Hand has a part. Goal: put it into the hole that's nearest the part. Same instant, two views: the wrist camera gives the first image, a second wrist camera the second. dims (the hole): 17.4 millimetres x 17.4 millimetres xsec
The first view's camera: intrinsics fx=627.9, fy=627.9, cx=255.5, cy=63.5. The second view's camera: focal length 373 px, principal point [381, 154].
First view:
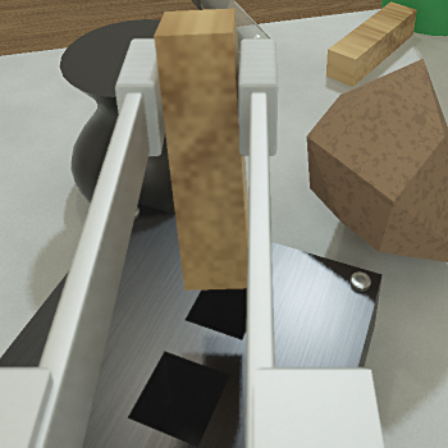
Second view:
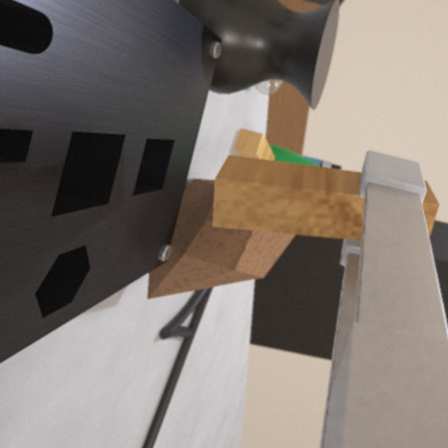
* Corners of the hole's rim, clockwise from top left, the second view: [146, 138], [174, 139], [162, 189], [132, 196]
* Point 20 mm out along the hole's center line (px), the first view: [223, 256]
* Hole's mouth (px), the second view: [155, 165]

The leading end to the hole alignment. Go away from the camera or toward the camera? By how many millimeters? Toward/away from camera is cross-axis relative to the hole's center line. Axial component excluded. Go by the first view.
Away, 5.8 mm

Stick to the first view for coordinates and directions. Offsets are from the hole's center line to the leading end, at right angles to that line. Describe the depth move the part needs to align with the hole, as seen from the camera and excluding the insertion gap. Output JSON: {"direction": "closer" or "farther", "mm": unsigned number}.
{"direction": "farther", "mm": 5.8}
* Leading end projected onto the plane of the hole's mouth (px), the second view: [143, 171]

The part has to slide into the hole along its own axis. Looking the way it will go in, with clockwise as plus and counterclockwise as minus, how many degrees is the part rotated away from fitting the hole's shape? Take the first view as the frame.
-21°

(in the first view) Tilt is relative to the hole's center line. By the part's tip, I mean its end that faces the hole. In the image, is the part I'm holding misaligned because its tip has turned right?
Yes

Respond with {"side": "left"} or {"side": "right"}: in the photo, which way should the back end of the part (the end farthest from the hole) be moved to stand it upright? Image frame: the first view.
{"side": "right"}
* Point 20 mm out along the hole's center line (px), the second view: [218, 180]
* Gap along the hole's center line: 23.1 mm
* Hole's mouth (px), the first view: [225, 304]
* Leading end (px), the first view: [219, 266]
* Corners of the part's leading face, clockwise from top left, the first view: [191, 247], [250, 244], [250, 288], [184, 290]
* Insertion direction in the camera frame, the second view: [-0.97, -0.24, -0.08]
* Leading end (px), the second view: [220, 189]
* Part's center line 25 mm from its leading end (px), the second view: [303, 198]

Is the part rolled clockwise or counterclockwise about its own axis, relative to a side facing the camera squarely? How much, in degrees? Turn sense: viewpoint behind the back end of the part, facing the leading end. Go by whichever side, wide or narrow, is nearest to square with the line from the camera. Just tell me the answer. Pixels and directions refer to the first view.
Clockwise, 7°

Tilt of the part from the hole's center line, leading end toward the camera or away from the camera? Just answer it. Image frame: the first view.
Toward
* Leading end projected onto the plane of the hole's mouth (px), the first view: [222, 322]
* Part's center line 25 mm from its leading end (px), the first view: [211, 184]

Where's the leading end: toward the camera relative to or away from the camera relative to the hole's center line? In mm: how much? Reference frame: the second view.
Toward, 5.3 mm
